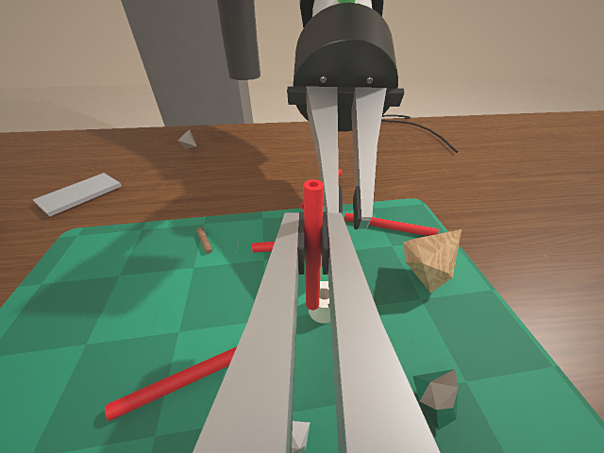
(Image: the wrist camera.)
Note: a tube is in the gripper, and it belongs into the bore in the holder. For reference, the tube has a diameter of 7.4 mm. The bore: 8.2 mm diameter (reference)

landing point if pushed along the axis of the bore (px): (312, 308)
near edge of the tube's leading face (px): (312, 310)

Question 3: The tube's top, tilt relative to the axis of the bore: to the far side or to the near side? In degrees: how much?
0.3° to the far side

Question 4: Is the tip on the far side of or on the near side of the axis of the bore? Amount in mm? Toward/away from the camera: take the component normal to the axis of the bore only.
10.6 mm to the near side
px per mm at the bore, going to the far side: 1.4
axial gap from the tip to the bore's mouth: 4.4 mm
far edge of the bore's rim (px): (324, 288)
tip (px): (312, 304)
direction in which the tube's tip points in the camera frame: [0.00, 0.76, 0.65]
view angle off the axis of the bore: 36.1°
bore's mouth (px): (324, 293)

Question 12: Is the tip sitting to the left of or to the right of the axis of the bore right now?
left

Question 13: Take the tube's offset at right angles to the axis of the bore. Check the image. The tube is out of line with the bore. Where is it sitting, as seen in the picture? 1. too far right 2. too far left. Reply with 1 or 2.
2
